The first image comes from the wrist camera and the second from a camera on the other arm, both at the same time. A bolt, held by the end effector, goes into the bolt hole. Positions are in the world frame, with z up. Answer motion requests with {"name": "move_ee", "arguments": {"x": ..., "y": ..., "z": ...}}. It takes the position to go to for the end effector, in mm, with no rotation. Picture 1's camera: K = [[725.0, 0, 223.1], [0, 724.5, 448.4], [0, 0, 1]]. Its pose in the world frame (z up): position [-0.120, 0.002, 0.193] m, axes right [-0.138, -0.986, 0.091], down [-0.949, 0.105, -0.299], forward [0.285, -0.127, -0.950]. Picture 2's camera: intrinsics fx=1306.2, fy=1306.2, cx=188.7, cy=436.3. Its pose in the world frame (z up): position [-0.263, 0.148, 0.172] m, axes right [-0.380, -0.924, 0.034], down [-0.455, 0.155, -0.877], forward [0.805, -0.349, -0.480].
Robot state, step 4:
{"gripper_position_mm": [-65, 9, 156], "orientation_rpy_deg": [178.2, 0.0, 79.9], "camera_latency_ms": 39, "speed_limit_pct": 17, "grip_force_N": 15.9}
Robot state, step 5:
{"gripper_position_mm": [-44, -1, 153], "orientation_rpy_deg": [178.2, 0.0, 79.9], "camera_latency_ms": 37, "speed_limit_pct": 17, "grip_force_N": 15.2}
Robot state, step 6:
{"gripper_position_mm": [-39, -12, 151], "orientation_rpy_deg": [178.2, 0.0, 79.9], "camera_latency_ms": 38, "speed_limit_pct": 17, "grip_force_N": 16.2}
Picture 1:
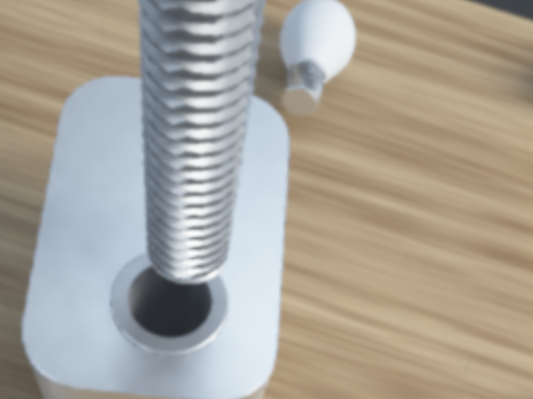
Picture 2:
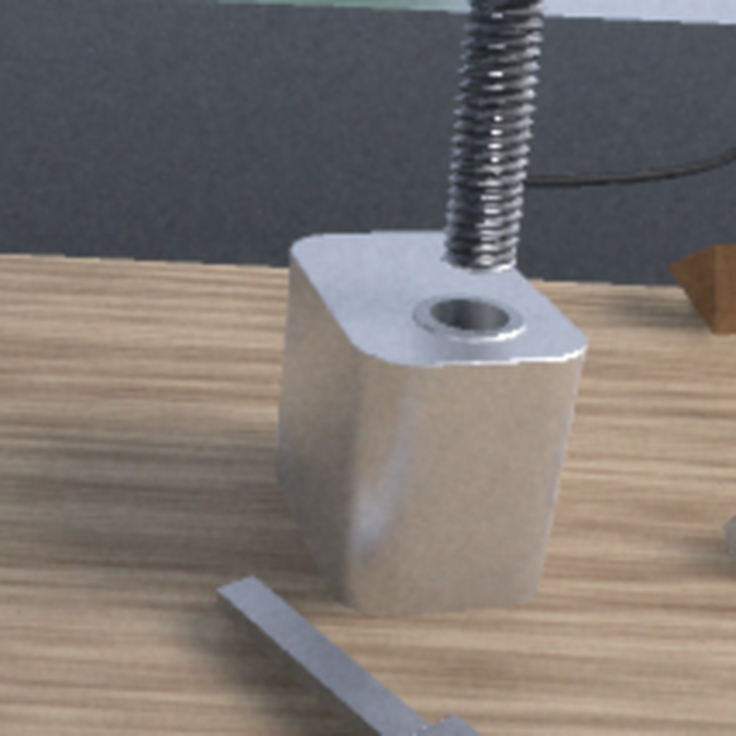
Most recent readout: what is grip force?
16.2 N
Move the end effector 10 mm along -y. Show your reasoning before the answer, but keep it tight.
Now at [-39, -12, 151]
Move by [0, -10, 0]
x: -39 + 0 = -39
y: -12 - 10 = -22
z: 151 + 0 = 151
Final answer: {"name": "move_ee", "arguments": {"x": -39, "y": -22, "z": 151}}
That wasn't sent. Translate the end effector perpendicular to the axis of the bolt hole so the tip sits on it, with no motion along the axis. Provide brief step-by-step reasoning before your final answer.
Now at [-39, -12, 151]
Move by [-5, 4, 0]
x: -39 - 5 = -44
y: -12 + 4 = -8
z: 151 + 0 = 151
Final answer: {"name": "move_ee", "arguments": {"x": -44, "y": -8, "z": 151}}
